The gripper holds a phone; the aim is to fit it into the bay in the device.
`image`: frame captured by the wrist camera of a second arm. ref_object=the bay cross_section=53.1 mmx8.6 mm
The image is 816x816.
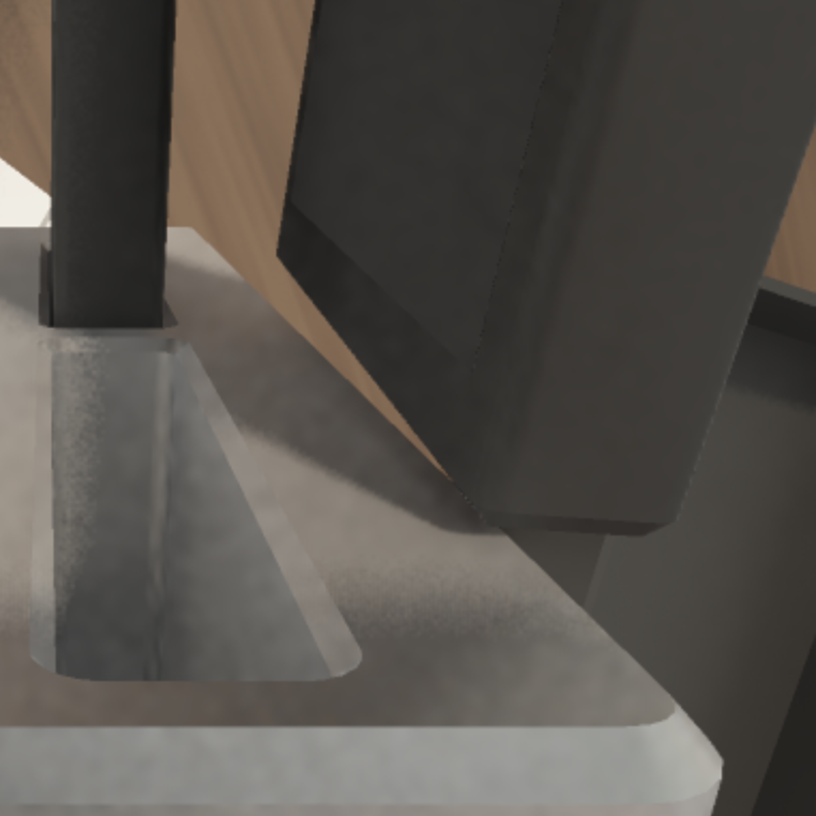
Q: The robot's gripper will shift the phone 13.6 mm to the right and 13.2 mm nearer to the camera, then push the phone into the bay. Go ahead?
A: No. That move goes the wrong way. Swing the phone's back end 4 degrees to the left and 3 degrees further from the camera, pivoting on its leading end. Shift the phone 13.6 mm to the left and 13.2 mm nearer to the camera. Then slide it straight in.
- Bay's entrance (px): (139, 439)
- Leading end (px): (409, 360)
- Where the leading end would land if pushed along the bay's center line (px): (404, 392)
